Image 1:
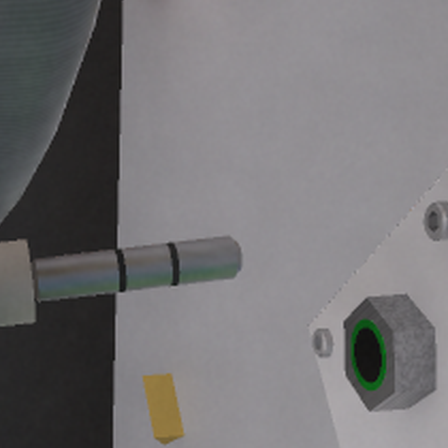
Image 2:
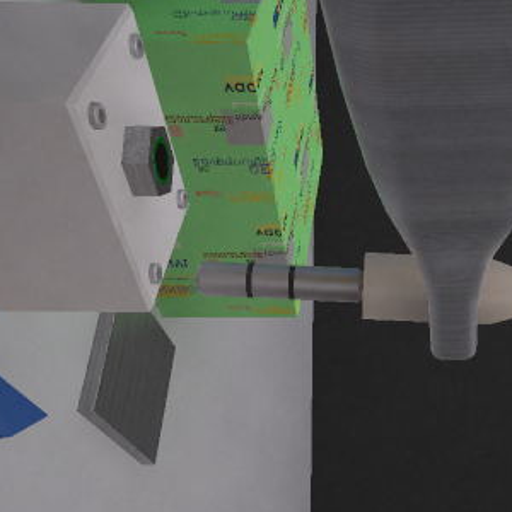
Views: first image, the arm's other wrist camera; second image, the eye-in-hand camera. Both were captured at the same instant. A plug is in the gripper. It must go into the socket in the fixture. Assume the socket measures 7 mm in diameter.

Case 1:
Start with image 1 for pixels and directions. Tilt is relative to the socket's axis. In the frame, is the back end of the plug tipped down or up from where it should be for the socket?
down
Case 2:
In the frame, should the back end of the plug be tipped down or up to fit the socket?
up
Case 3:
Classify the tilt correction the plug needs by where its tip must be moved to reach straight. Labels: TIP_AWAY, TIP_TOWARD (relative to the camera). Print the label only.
TIP_AWAY
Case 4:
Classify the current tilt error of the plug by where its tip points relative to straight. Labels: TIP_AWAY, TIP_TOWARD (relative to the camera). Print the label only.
TIP_TOWARD
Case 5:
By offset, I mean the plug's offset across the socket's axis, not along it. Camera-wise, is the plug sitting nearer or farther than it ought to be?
farther
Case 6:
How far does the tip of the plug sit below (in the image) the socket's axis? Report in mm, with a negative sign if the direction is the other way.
-14.6
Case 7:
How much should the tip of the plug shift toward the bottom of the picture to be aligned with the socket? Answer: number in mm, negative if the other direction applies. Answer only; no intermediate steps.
+14.6
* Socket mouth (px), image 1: (368, 355)
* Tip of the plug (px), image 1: (237, 256)
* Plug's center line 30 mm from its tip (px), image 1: (30, 281)
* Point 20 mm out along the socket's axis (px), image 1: (205, 368)
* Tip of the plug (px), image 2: (198, 277)
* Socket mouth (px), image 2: (161, 160)
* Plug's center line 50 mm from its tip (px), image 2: (470, 290)
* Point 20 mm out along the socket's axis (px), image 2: (267, 162)
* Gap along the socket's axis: 8.8 mm
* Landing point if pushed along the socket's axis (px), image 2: (150, 277)
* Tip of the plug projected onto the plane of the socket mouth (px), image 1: (298, 251)
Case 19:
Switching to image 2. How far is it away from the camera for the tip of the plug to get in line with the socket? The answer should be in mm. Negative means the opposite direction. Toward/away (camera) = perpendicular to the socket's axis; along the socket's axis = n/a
+9.1
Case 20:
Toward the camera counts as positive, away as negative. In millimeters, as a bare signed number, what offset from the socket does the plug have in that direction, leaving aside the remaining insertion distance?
9.1
